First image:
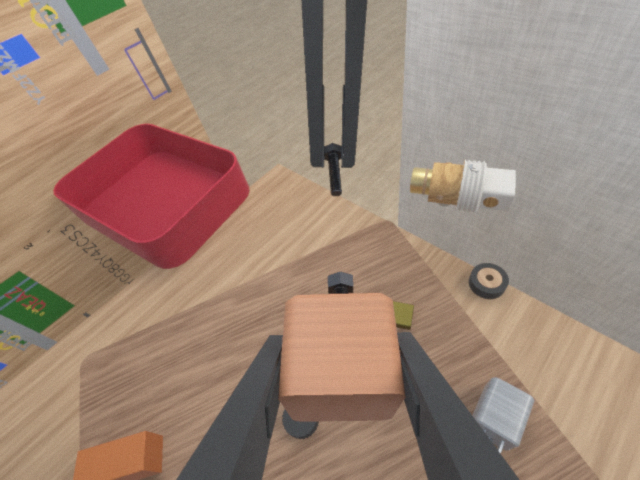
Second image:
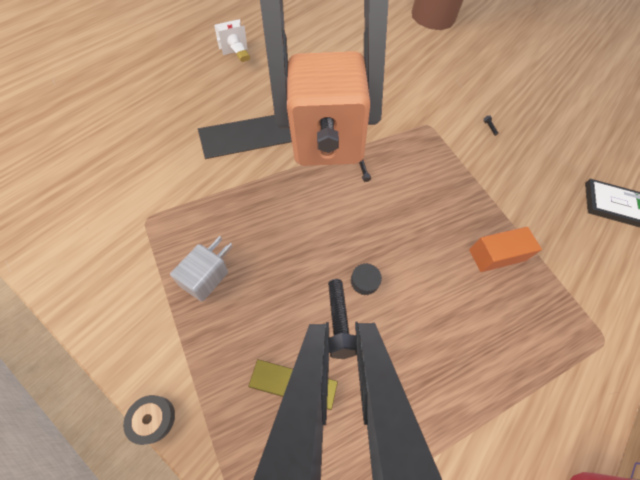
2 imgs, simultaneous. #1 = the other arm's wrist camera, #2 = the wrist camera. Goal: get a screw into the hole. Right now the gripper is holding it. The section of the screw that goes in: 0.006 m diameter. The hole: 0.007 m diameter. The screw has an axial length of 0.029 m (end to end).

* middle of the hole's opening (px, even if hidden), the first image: (341, 327)
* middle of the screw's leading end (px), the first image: (336, 193)
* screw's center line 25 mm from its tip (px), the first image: (332, 154)
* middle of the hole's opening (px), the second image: (327, 152)
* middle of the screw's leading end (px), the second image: (335, 282)
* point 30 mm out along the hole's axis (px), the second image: (330, 202)
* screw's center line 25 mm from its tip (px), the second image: (342, 342)
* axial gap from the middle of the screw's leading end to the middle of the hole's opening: 70.6 mm
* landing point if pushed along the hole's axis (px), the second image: (328, 147)
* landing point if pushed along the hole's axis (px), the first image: (340, 324)

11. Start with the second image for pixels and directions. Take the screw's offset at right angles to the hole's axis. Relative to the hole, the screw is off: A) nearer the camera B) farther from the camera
A

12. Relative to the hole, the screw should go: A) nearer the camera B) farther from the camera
B

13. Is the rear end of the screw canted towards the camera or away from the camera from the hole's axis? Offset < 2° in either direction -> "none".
towards

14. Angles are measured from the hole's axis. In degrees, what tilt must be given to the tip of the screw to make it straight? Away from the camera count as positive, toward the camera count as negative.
-11°

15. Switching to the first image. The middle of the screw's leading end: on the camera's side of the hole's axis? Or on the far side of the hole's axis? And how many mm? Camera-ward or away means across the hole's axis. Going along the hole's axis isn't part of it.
camera's side, 3.4 mm

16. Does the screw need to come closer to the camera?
No.
